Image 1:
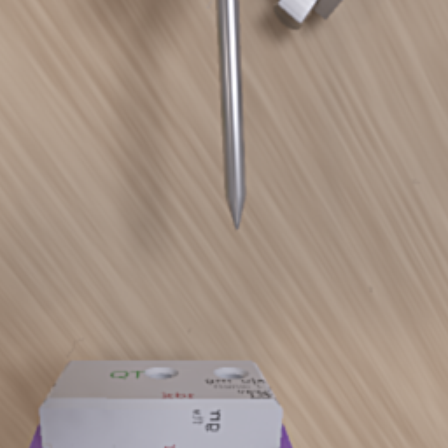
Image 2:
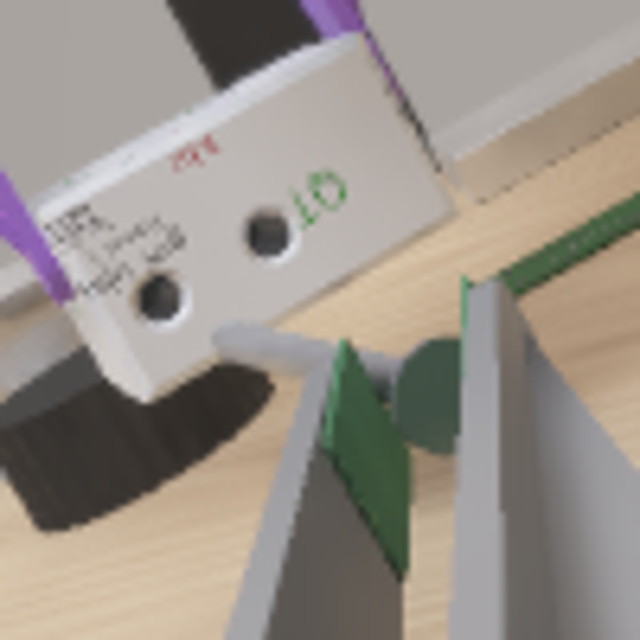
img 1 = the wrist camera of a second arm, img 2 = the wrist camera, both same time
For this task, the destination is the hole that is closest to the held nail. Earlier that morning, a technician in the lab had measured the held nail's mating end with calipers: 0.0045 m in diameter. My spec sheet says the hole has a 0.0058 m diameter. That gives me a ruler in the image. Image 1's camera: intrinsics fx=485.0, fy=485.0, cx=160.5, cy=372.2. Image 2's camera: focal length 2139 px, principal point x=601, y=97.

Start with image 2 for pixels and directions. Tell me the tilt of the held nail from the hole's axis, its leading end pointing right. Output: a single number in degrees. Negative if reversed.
-6
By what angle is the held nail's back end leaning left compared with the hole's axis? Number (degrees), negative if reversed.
-6
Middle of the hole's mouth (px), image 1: x=231, y=373
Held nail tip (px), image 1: x=237, y=229
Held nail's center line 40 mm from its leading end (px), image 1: x=227, y=11
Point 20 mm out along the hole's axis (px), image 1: x=235, y=284
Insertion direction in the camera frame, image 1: [0.00, 0.95, 0.33]
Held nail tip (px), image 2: x=214, y=335
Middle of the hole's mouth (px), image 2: x=161, y=299
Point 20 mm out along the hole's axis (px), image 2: x=186, y=306
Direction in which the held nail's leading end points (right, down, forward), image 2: [-0.44, 0.03, 0.90]
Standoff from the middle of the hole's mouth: 31.1 mm
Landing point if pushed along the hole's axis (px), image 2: x=172, y=320
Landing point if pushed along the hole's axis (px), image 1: x=230, y=368
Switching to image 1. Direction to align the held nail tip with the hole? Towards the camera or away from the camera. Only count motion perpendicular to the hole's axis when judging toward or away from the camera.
Towards
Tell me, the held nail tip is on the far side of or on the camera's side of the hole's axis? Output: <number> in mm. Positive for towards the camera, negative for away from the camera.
-3.1
